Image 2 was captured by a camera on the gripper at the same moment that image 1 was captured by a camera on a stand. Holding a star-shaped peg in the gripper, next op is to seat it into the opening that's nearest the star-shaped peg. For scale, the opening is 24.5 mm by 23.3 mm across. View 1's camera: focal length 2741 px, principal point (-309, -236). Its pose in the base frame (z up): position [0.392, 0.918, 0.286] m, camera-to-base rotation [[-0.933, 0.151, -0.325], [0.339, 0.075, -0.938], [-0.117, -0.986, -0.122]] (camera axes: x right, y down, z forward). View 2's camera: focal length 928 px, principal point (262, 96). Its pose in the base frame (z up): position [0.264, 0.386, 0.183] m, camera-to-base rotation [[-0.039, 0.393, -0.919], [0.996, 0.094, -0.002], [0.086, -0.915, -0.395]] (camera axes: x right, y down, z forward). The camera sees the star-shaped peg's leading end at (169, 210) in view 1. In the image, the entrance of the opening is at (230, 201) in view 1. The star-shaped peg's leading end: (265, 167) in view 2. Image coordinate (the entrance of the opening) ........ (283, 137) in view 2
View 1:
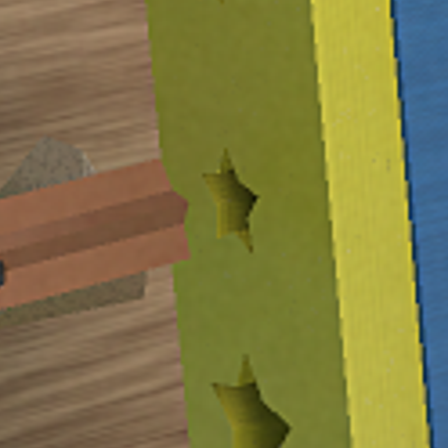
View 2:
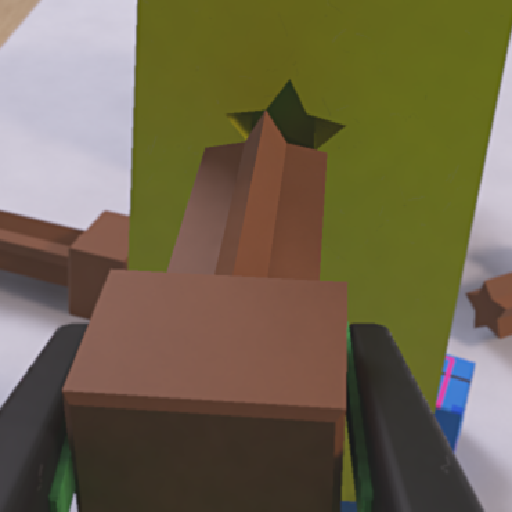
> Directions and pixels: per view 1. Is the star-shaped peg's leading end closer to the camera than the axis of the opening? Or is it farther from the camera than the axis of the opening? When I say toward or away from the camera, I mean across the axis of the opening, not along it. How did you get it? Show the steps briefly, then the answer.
View 1: tip at (169, 210), opening at (230, 201)
View 2: tip at (265, 167), opening at (283, 137)
Let g be the gap along the axis, d the offset away from view 1's camera, and s the offset downward in view 1
s ≈ -1.2 mm
In view 1 it looks 13.7 mm out along the axis: 0.88 g + 0.47 d = 13.7
In view 2 it looks -3.1 mm across the axis (right is positive): -0.96 d + 0.28 s = -3.1
Solving: g = 14.0 mm, d = 2.9 mm
Final answer: Farther
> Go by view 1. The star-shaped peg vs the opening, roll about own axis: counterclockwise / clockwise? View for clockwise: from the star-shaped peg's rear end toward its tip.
Counterclockwise
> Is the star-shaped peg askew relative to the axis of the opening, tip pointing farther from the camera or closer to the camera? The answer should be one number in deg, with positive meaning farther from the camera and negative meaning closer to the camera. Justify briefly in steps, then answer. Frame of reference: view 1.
If it were straight, the star-shaped peg would be seen about 63° from end-on
It's seen about 67° from end-on
Its rear end leans 67 - 63 = 4° farther from the camera, so its tip points closer to the camera
Final answer: -4
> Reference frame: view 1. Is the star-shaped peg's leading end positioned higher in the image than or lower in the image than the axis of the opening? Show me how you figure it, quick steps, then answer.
Tip at (169, 210), opening at (230, 201)
Gap along the axis ≈ 13.9 mm
Pushed straight in, it lands at (223, 197)
Its miss has a component of 5.3 px up in the image
Scale that way ≈ 4.55 px/mm
Offset = 5.3 / 4.55 = 1.2 mm
Final answer: Higher
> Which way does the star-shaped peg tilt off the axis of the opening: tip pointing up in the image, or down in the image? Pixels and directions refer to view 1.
Up
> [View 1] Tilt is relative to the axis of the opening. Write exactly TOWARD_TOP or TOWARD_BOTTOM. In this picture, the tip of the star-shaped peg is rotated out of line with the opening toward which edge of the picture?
TOWARD_TOP
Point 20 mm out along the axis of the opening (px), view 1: (152, 219)
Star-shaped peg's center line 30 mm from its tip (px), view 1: (47, 242)
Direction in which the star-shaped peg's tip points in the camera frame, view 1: [0.94, -0.19, 0.27]
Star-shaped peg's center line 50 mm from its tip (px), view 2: (234, 344)
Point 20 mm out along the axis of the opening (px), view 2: (281, 185)
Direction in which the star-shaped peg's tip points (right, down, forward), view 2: [0.09, -0.43, 0.90]
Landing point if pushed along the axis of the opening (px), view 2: (268, 135)
